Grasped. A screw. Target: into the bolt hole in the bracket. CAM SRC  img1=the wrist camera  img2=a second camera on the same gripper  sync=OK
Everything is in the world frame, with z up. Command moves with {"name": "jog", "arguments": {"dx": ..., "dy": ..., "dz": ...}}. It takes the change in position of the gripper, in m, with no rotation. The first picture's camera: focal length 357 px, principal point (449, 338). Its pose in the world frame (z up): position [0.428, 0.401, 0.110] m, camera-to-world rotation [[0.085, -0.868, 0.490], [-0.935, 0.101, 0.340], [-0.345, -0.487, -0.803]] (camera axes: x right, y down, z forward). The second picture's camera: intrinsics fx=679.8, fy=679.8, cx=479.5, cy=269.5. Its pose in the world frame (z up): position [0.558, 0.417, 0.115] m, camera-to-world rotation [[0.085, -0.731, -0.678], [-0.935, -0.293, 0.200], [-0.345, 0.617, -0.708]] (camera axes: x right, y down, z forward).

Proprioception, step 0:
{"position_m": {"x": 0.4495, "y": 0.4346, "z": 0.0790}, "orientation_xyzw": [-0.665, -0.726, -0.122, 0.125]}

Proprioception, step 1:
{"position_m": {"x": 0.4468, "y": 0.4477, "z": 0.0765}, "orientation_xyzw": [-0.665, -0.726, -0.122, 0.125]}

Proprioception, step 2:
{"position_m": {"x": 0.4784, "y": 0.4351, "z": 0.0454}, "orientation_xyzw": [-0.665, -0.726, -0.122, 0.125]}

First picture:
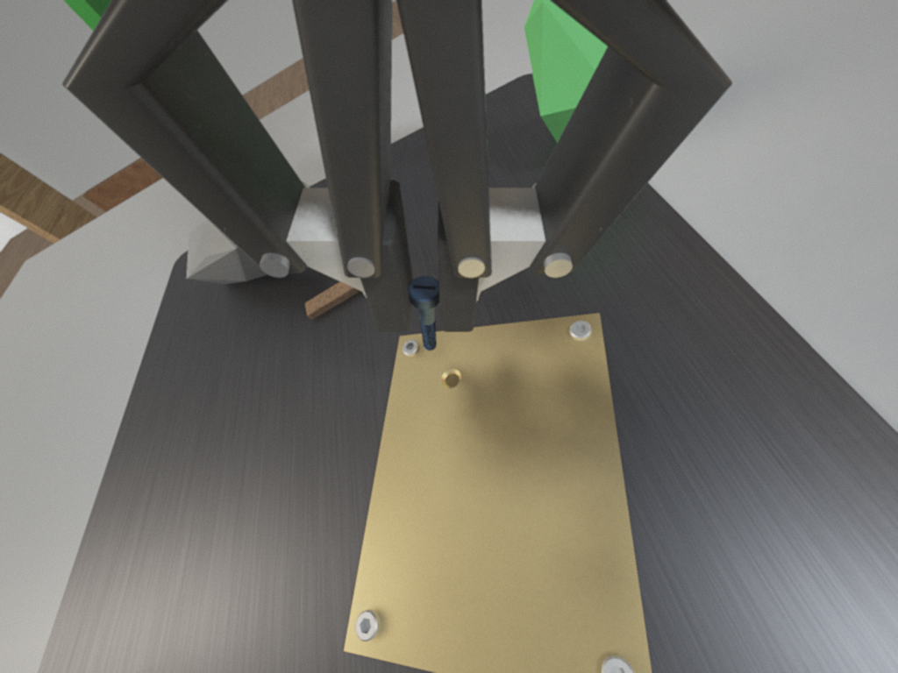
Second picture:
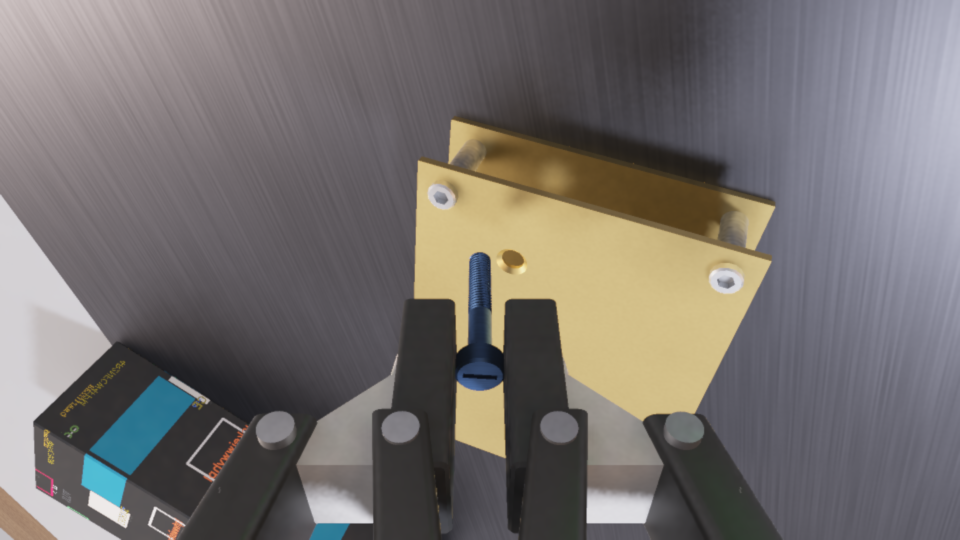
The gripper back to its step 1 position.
{"name": "jog", "arguments": {"dx": -0.0316, "dy": 0.0126, "dz": 0.0311}}
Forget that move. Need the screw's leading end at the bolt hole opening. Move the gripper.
{"name": "jog", "arguments": {"dx": -0.0068, "dy": -0.0037, "dz": -0.0094}}
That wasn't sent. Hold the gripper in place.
{"name": "jog", "arguments": {"dx": 0.0000, "dy": 0.0000, "dz": 0.0000}}
